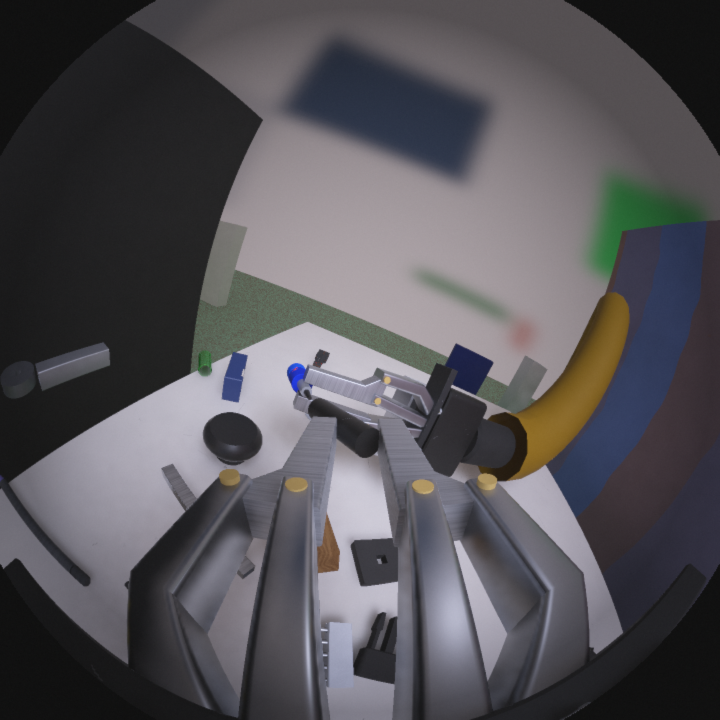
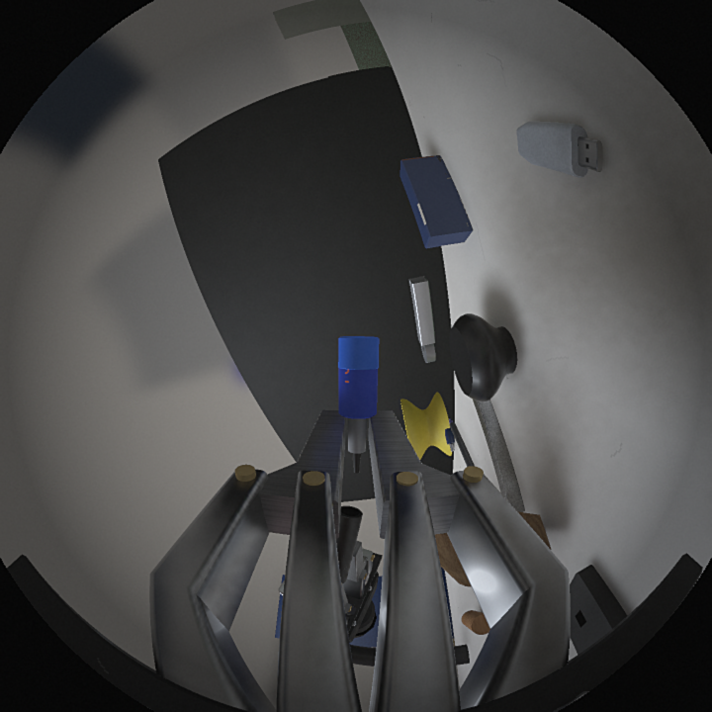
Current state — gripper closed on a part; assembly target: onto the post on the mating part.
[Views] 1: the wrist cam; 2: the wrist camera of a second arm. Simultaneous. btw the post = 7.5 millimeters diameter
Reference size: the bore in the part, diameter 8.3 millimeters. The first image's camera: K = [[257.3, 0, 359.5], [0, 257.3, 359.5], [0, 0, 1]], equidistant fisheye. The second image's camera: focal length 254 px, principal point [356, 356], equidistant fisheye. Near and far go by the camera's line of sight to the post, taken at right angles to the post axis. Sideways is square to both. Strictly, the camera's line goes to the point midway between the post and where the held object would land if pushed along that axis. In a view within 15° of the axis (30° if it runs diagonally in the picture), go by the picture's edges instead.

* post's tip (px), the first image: [309, 398]
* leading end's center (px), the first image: [318, 409]
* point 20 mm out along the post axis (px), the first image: [317, 413]
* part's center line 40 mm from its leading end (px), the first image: [364, 440]
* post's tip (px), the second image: [356, 471]
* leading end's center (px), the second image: [349, 511]
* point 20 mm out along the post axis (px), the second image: [355, 510]
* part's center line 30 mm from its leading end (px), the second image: [339, 560]
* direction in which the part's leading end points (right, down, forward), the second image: [0.18, -0.98, 0.10]
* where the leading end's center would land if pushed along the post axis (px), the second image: [350, 470]
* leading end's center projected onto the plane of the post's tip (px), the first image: [309, 393]
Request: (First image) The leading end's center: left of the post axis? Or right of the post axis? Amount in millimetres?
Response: right, 1.2 mm
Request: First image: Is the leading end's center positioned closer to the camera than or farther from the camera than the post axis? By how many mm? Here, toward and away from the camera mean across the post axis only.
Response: closer, 2.3 mm
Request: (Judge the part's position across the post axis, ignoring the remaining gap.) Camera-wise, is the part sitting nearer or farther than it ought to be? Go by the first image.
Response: nearer
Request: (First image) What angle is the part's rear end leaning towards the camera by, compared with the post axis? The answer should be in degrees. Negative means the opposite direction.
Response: 0
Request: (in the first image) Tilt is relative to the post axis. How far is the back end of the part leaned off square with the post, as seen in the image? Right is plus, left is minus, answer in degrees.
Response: 12°
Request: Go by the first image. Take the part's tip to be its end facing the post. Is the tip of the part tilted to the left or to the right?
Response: The tip is tilted to the left.
